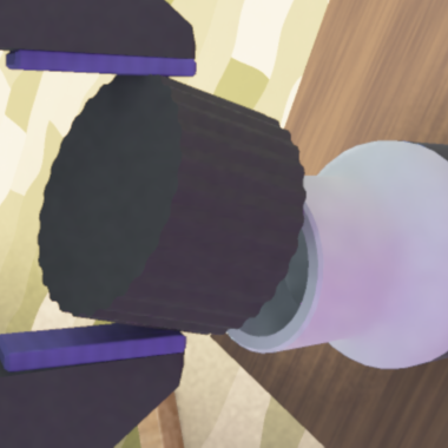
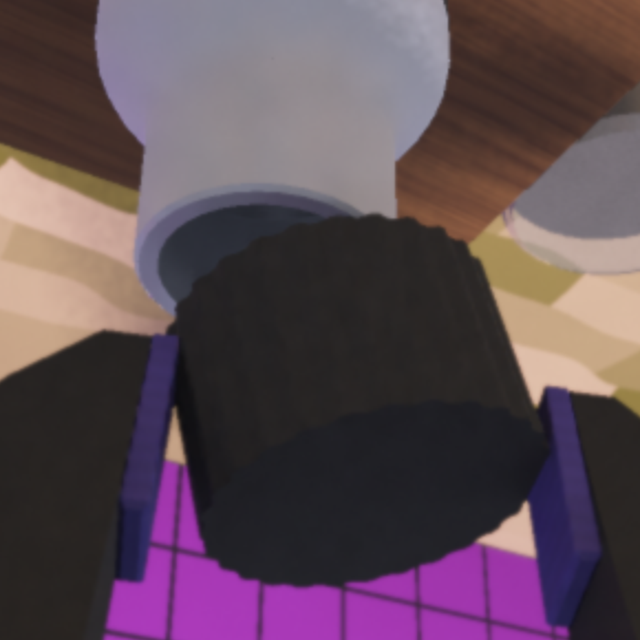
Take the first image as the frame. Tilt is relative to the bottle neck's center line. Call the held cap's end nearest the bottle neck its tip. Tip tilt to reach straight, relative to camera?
2.2° away from the camera.

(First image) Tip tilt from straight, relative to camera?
2.2° toward the camera.

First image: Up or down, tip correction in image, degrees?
Up 12.9°

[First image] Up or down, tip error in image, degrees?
Down 12.9°

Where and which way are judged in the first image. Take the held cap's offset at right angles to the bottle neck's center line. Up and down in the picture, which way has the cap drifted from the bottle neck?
Up
